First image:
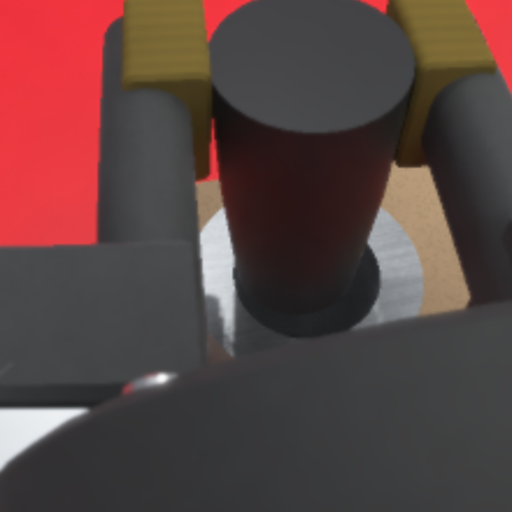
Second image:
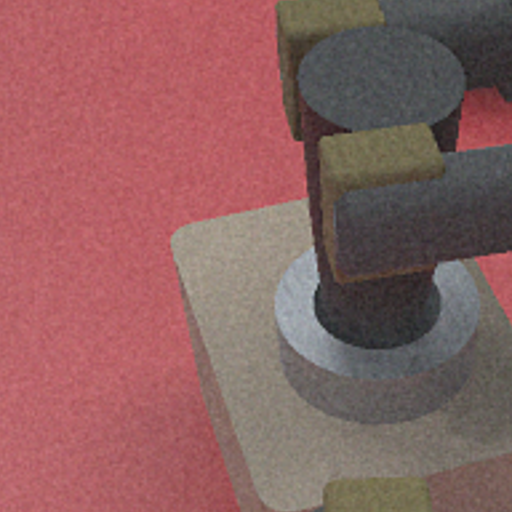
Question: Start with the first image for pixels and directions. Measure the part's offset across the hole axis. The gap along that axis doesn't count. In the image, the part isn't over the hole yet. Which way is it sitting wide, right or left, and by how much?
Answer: Left, 1.9 mm

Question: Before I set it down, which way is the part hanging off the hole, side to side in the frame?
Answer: Left

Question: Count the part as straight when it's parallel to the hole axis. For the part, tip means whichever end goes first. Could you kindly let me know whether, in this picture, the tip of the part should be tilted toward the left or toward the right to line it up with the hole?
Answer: The tip should be tilted toward the left.

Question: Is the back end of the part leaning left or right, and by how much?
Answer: Left, 2°
